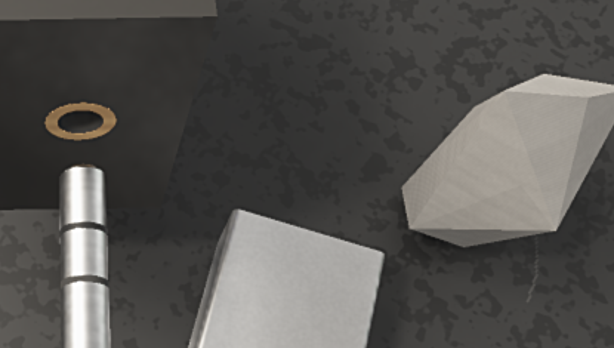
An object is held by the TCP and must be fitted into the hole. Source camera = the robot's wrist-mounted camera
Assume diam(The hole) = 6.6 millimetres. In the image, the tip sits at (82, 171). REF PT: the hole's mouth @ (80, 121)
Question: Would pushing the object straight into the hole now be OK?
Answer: Yes. It's lined up and straight, so push it straight in.
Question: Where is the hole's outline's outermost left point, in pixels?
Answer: (57, 123)
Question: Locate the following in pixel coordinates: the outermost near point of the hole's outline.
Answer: (79, 109)
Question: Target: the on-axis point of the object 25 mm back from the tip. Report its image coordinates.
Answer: (85, 345)
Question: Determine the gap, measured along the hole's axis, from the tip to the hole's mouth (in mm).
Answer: 7.9 mm
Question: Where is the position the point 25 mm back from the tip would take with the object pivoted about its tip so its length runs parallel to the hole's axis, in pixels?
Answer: (90, 344)
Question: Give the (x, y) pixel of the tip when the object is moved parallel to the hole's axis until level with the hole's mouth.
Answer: (80, 121)
